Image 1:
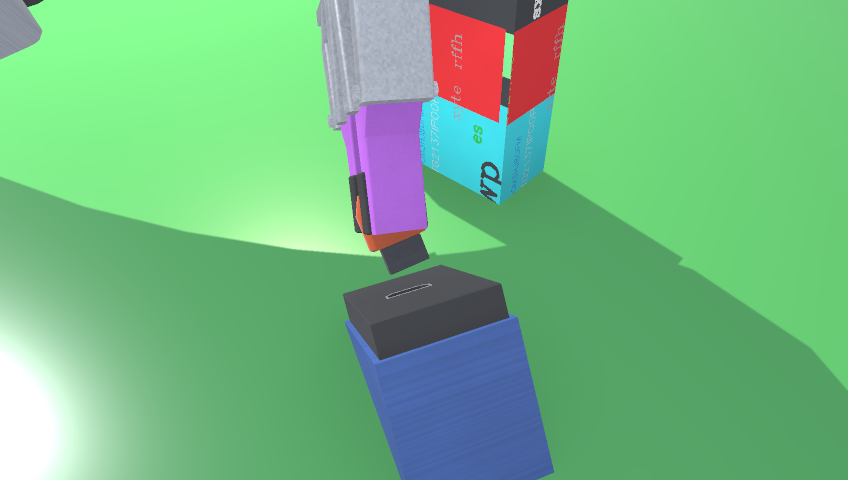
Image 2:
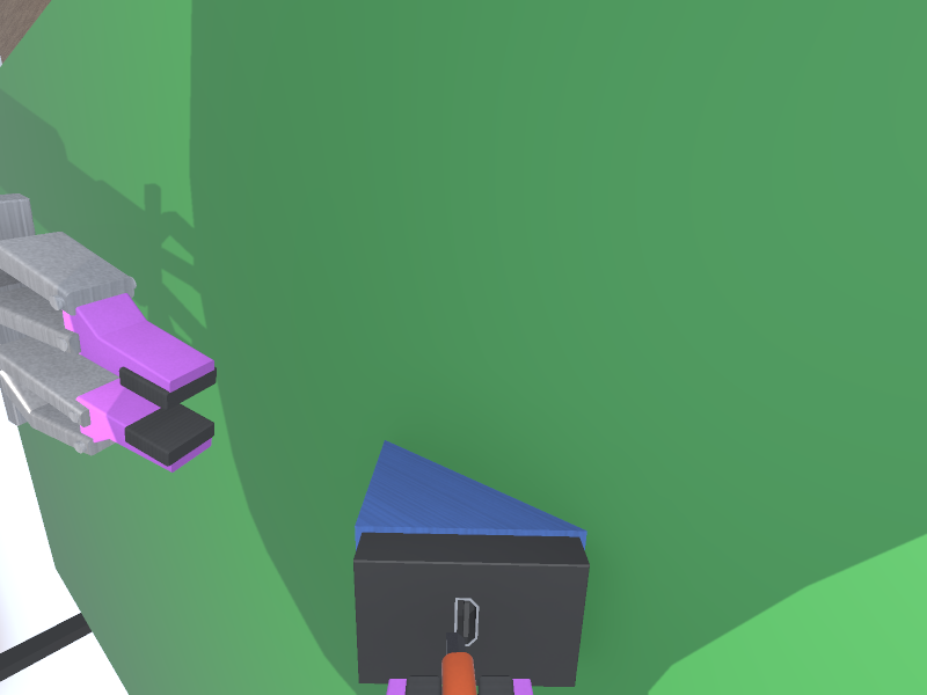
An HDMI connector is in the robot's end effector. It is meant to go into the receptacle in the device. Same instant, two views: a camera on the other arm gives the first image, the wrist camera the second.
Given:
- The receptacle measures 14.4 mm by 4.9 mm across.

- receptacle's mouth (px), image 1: (407, 290)
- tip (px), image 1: (409, 266)
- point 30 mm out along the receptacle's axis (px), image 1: (385, 203)
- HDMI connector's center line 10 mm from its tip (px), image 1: (397, 238)
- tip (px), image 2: (455, 656)
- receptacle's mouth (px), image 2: (466, 622)
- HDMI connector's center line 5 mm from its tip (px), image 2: (456, 674)
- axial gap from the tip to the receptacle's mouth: 8 mm
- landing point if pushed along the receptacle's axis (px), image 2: (455, 628)
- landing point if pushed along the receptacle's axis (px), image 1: (415, 290)
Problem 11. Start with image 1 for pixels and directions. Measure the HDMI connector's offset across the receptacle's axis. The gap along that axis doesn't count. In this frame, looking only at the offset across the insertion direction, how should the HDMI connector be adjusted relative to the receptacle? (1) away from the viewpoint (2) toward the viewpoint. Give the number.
1
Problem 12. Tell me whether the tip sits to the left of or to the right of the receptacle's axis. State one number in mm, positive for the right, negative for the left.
2
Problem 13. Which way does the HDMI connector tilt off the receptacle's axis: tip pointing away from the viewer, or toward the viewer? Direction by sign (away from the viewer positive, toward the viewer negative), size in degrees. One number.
-2
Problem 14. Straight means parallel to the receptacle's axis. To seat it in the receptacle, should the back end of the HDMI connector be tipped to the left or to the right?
right
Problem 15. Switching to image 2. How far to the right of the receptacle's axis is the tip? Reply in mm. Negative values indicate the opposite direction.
-3
